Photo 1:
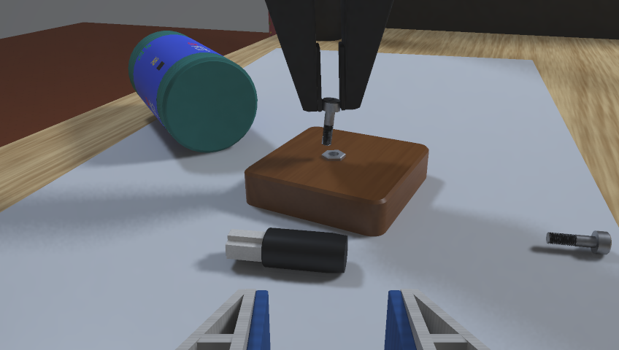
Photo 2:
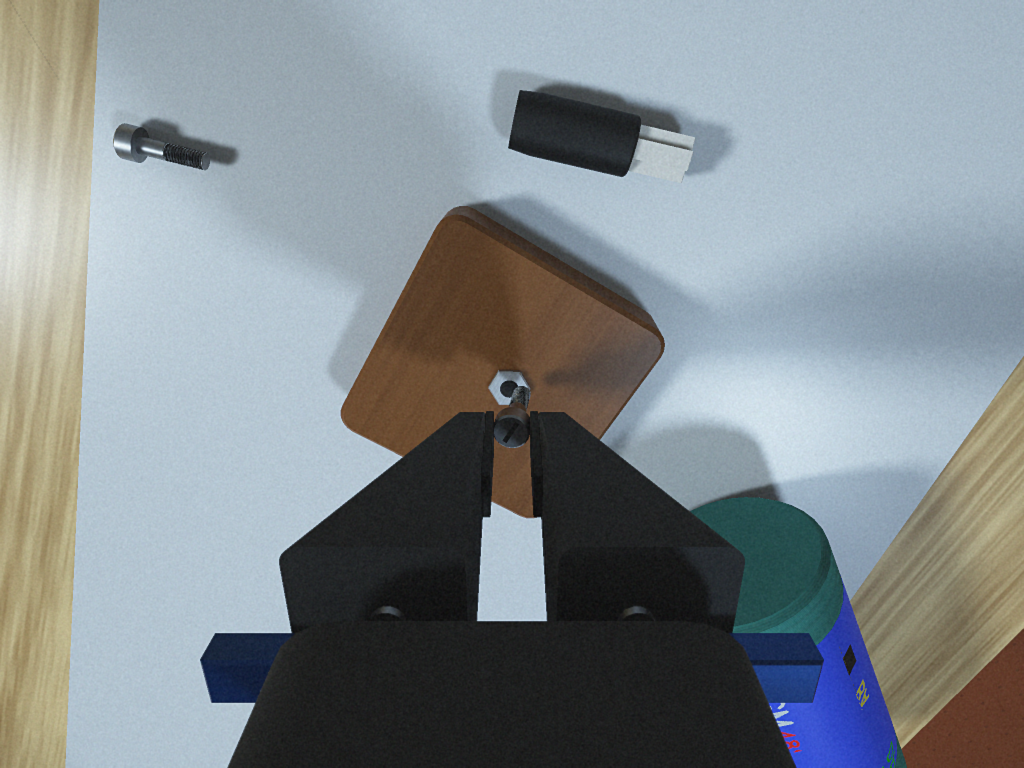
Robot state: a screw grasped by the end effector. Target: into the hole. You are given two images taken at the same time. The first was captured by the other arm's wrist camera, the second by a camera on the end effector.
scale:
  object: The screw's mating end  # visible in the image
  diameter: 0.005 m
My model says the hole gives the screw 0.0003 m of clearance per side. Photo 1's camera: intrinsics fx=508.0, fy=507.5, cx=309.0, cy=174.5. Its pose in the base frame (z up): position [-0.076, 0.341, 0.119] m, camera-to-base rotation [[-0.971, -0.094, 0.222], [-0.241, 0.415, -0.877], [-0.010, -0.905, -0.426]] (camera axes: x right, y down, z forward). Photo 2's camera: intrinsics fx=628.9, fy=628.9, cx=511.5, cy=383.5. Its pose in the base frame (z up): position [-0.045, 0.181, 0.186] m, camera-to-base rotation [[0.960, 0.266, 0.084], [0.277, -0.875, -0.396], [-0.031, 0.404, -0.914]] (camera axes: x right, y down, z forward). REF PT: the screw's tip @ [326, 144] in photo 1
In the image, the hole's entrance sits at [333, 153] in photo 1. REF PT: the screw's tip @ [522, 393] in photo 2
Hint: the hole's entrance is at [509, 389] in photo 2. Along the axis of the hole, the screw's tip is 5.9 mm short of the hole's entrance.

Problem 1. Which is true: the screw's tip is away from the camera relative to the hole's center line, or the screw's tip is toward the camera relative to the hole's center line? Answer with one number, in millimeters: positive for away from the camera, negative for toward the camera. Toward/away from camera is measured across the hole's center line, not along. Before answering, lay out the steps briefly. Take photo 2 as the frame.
Photo 2: tip at [522, 393], hole at [509, 389]
Photo 1: tip at [326, 144], hole at [333, 153]
Let g be the gap along the axis, d the offset away from photo 2's camera, and s the offset to the right in photo 2
s ≈ 3.7 mm
In photo 2 it looks 0.9 mm out along the axis: 0.41 g + 0.91 d - 0.02 s = 0.9
In photo 1 it looks 4.8 mm out along the axis: 0.92 g + 0.39 d - 0.01 s = 4.8
Solving: g = 5.9 mm, d = -1.6 mm
So: -1.6

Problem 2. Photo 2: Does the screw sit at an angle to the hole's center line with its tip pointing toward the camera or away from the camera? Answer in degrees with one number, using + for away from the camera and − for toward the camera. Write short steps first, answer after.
Tip at [522, 393]
20 mm back along its center line: [512, 427]
If it were straight, that would be at [520, 426]
The difference has a component of 1.6 px away from the camera
At about 3.5 px/mm, that's 1.6 / 3.5 = 0.5 mm
Its tail end leans asin(0.5 / 20) = 1° that way, so its tip points toward the camera
So: -1

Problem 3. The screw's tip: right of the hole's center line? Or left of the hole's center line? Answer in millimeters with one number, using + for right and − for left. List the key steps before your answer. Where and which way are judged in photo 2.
Tip at [522, 393], hole at [509, 389]
Gap along the axis ≈ 5.9 mm
Pushed straight in, it lands at [522, 384]
Its miss has a component of 12.7 px right
Scale that way ≈ 3.43 px/mm
Offset = 12.7 / 3.43 = 3.7 mm
So: +3.7
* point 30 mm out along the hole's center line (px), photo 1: [334, 96]
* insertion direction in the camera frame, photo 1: [0.01, 0.90, 0.43]
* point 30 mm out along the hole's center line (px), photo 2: [505, 438]
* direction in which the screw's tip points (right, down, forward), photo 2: [0.14, -0.42, 0.90]
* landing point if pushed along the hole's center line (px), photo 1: [326, 155]

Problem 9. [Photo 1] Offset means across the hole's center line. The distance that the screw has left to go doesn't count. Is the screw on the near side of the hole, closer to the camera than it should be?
Yes

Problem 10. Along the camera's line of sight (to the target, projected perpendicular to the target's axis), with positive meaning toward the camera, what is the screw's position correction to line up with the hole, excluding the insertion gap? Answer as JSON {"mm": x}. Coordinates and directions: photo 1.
{"mm": -1.7}

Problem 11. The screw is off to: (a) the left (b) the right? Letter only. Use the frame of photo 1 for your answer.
a

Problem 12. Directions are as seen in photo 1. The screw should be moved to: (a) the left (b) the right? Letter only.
b
